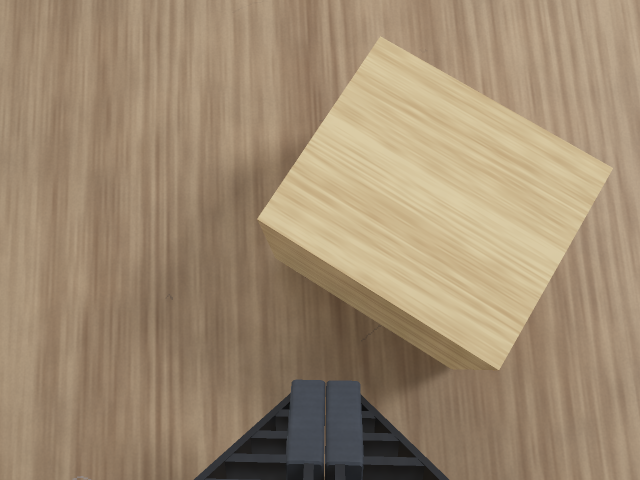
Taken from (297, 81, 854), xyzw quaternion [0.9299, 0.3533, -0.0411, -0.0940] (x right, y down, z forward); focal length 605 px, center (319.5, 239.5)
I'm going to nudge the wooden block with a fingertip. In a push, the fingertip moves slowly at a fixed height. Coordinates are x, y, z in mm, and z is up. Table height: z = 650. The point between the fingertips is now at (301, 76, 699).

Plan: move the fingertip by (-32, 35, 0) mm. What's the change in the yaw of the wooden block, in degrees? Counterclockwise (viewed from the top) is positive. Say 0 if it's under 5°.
-22

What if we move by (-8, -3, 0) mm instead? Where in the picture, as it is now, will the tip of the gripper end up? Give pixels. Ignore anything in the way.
(294, 377)

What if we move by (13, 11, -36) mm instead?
(379, 388)

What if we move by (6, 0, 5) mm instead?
(345, 410)

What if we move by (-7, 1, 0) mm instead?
(306, 370)
